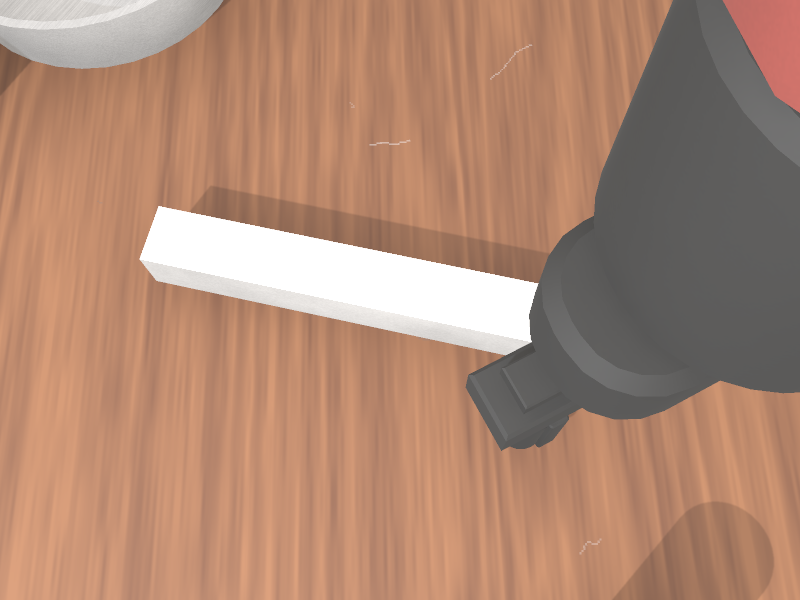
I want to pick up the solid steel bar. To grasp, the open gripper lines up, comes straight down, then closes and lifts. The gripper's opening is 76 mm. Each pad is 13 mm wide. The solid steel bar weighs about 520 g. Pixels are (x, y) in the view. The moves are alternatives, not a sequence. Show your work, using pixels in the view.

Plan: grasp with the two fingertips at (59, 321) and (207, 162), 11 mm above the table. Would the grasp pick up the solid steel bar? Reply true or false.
Way in: clear.
The fingers overlap it by 9 mm from their tips.
They meet a corner or a slope.
That's too steep for friction to hold.
Answer: false

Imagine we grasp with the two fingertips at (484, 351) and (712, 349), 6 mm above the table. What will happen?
Way in: a finger hits the solid steel bar at (486, 332).
Answer: A finger hits the solid steel bar on the way in.

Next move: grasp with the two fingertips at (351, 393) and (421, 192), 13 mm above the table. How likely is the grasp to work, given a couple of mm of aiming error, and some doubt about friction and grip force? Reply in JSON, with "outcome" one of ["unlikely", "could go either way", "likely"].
Way in: clear.
The fingers overlap it by 7 mm from their tips.
Width at the pads: 20 mm
Once gripped, the pads press on it about 5° from head-on.
Weight: about 520 g
Center of mass: (389, 292), 1 mm horizontally from the middle of where it's gripped
The pads can hold that.
Answer: {"outcome": "likely"}

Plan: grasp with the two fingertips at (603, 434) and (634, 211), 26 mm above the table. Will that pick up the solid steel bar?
Way in: clear.
Between the pads: nothing. They close 6 mm short of it.
Answer: No

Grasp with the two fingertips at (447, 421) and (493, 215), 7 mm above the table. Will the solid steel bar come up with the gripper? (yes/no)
Way in: clear.
The fingers overlap it by 13 mm from their tips.
Width at the pads: 19 mm
Once gripped, the pads press on it head-on.
Weight: about 520 g
Center of mass: (389, 292), 29 mm horizontally from the middle of where it's gripped
The pads can hold that.
Answer: yes

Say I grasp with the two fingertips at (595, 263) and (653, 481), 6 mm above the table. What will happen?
Way in: clear.
The fingers overlap it by 14 mm from their tips.
Width at the pads: 23 mm
Once gripped, the pads press on it about 15° from head-on.
Weight: about 520 g
Center of mass: (389, 292), 78 mm horizontally from the middle of where it's gripped
That's more twist than the pads can resist.
Answer: It swings in the fingers, since they grip too far from its center of mass.
